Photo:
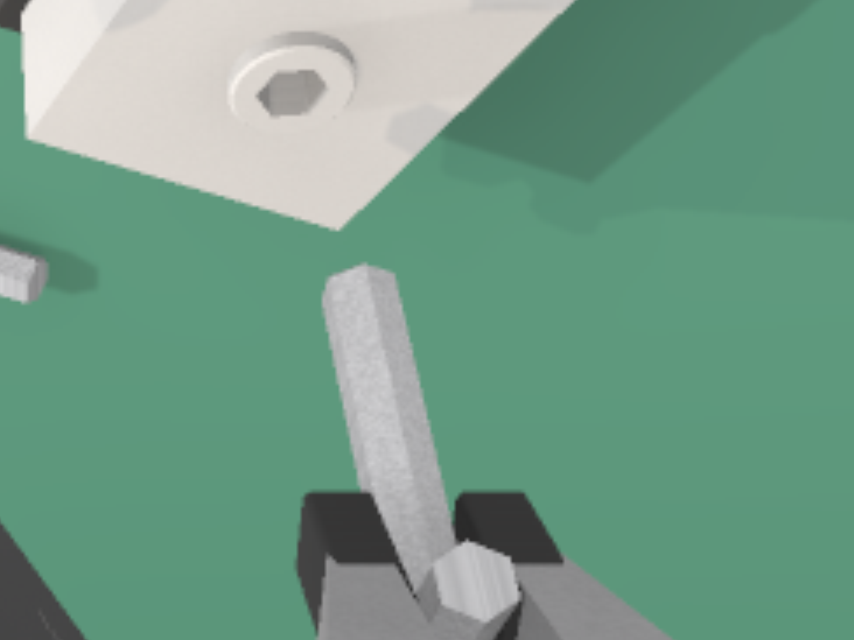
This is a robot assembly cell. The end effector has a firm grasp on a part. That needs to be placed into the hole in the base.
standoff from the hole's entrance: 26.2 mm
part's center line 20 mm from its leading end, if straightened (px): (381, 451)
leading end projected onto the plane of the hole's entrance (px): (328, 86)
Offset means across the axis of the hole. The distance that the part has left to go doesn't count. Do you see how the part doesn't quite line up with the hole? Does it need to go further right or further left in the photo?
It needs to go further left.
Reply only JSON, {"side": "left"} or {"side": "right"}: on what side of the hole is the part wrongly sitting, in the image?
{"side": "right"}
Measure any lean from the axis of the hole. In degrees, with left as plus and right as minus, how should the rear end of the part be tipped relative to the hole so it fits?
+3°
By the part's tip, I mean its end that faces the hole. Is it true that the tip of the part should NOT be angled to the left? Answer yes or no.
yes
